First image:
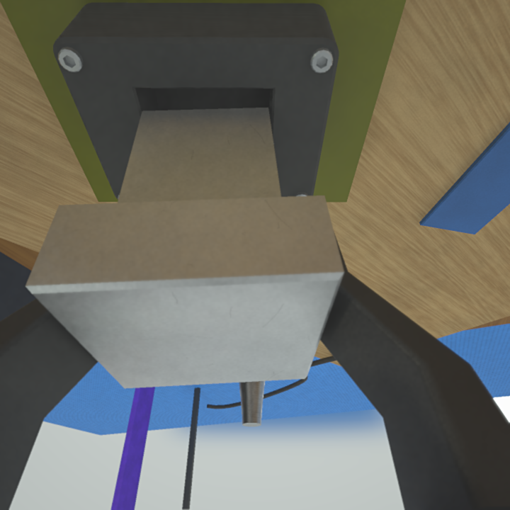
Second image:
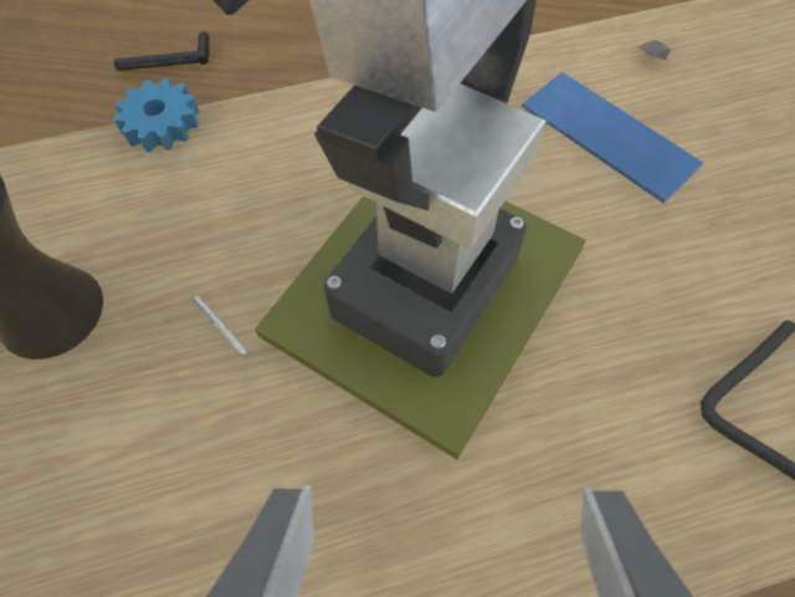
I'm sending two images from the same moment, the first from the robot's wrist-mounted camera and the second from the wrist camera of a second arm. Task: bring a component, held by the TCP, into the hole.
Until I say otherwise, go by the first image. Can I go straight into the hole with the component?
No. Tilt the component's back end 2.9° left, pivoting on its leading end. Then push it straight in.
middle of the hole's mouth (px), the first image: (210, 148)
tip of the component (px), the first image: (211, 161)
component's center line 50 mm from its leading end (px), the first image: (207, 275)
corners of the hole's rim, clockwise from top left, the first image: (134, 89), (273, 89), (268, 192), (163, 192)
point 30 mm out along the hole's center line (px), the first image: (203, 204)
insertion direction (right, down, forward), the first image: [0.00, -0.80, 0.60]
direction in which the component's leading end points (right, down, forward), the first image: [-0.05, -0.79, 0.61]
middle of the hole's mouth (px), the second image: (434, 254)
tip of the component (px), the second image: (436, 243)
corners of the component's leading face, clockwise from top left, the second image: (422, 198), (493, 233), (451, 293), (378, 254)
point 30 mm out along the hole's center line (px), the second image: (437, 218)
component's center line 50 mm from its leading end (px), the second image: (443, 171)
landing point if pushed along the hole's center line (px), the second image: (435, 252)
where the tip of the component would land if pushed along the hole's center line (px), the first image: (213, 147)
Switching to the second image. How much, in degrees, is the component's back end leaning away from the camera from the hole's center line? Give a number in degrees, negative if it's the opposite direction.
2.9
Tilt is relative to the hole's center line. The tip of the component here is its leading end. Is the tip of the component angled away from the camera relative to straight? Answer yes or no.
no
